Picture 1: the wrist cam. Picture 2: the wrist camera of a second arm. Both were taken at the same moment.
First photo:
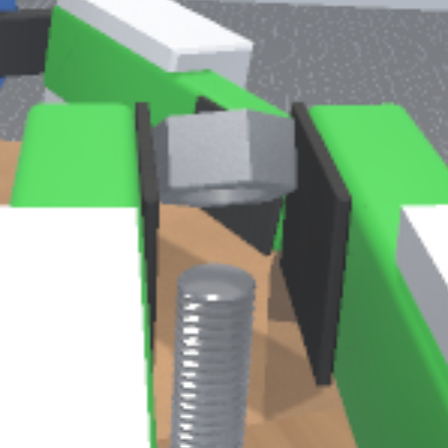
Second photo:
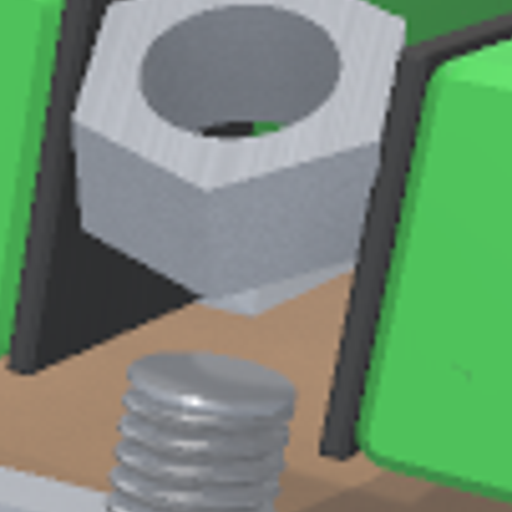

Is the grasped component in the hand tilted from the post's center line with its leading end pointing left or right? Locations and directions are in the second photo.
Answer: right

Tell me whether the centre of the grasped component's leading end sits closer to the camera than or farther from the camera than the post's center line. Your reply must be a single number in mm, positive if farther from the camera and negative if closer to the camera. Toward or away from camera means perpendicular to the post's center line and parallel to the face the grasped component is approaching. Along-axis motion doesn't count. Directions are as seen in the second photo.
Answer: 0

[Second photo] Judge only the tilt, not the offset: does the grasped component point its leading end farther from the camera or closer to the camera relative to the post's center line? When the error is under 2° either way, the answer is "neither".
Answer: farther

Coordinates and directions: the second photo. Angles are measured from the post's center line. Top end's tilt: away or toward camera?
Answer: toward

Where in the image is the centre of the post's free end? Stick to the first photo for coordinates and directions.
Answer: [216, 279]

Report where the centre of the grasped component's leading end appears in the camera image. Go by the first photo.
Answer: [222, 196]

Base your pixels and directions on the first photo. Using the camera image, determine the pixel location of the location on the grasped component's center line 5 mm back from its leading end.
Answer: [220, 155]

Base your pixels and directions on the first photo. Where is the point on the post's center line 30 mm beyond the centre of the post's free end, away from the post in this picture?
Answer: [227, 43]

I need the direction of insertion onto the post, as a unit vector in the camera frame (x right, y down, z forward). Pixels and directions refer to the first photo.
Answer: [0.00, 0.97, 0.25]

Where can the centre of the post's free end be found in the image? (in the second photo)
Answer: [212, 376]

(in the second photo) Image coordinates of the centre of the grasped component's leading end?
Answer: [242, 185]

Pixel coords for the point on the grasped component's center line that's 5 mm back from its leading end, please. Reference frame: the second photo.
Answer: [240, 118]

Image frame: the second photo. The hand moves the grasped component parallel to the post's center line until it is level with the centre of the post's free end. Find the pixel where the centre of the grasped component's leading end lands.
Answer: [209, 375]

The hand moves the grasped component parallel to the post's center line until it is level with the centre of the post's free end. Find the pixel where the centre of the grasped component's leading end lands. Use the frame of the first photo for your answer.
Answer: [218, 279]

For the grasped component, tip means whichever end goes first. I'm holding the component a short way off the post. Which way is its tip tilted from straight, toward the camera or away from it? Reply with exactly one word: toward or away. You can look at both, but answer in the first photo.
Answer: toward

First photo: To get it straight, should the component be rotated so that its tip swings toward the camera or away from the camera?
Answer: Away from the camera
